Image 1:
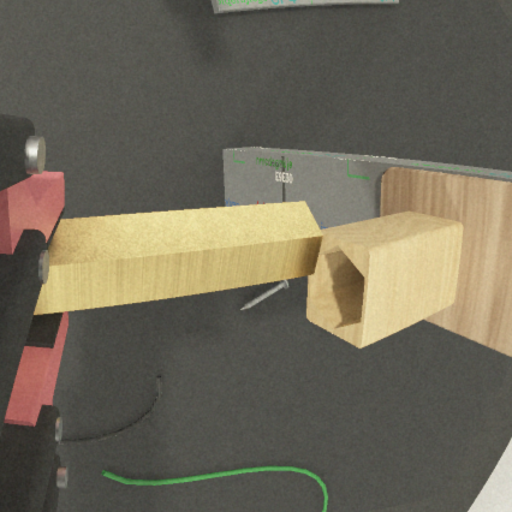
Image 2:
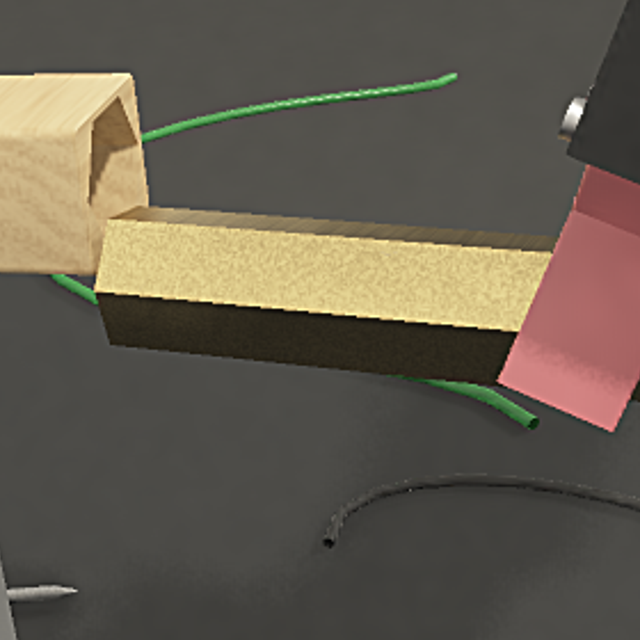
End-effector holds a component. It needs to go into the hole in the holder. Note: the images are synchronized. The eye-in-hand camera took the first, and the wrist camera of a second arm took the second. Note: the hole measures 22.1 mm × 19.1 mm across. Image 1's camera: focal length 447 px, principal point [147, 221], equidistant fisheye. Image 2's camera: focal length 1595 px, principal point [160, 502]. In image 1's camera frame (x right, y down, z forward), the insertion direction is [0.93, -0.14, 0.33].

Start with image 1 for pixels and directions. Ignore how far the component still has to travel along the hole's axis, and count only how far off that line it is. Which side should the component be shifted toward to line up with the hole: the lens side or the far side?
the lens side
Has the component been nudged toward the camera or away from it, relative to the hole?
Away from it
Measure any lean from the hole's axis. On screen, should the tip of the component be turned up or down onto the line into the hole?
up
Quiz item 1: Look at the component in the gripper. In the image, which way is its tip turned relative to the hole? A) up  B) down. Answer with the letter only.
B
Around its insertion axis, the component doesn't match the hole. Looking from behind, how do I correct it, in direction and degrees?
Counter-clockwise by 13°
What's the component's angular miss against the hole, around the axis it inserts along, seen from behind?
13 degrees clockwise
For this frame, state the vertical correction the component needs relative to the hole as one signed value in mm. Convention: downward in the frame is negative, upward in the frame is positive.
-14.2 mm
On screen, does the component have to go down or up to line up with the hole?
Down
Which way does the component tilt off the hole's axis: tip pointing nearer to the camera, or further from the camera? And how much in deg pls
1 degree nearer
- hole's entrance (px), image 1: [335, 288]
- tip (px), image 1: [297, 239]
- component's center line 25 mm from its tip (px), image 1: [209, 250]
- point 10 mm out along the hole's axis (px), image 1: [304, 298]
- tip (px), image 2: [123, 275]
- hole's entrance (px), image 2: [114, 173]
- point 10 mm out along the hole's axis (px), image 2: [180, 173]
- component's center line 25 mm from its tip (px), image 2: [291, 290]
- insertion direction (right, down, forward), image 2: [-0.94, -0.07, 0.32]
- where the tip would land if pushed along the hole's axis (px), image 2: [100, 274]
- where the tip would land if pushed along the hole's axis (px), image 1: [308, 237]
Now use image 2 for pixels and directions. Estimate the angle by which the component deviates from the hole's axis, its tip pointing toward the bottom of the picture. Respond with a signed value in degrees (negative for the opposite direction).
-3
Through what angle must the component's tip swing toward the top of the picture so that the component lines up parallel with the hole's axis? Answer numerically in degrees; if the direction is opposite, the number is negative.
-3
